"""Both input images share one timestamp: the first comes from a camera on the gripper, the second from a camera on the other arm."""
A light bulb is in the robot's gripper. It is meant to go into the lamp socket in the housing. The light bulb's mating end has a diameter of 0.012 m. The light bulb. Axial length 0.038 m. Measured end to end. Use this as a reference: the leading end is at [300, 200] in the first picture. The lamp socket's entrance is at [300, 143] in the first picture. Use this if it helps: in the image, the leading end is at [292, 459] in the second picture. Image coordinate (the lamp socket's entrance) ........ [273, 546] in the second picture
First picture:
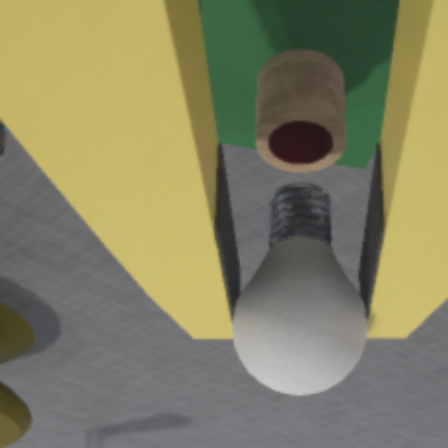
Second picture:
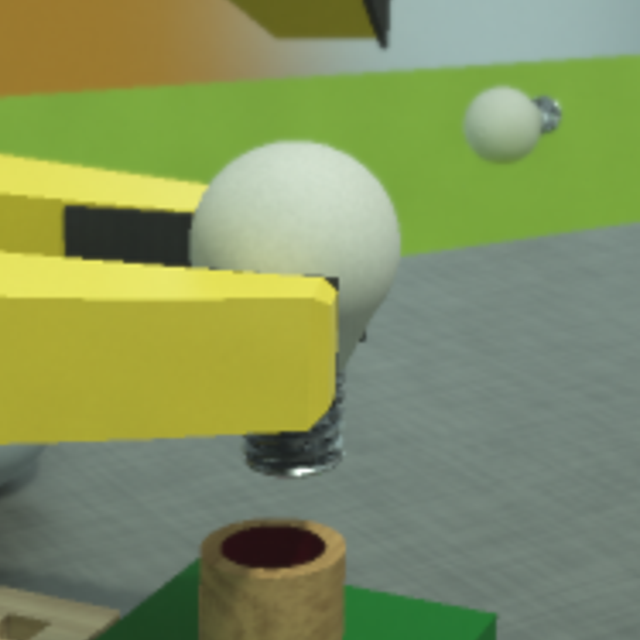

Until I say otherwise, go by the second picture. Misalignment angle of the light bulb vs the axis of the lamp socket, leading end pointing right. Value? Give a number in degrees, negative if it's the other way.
0
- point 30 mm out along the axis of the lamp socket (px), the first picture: [301, 283]
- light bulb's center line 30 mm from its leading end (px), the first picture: [299, 346]
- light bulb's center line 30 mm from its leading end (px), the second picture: [296, 213]
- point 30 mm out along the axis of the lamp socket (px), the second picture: [278, 306]
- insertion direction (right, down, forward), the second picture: [-0.07, 0.97, 0.25]
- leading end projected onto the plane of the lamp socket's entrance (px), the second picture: [290, 547]
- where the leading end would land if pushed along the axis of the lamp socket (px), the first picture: [300, 150]

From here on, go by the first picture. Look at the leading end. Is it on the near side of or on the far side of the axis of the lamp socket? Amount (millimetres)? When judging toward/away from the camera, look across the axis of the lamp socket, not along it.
far side, 2.0 mm
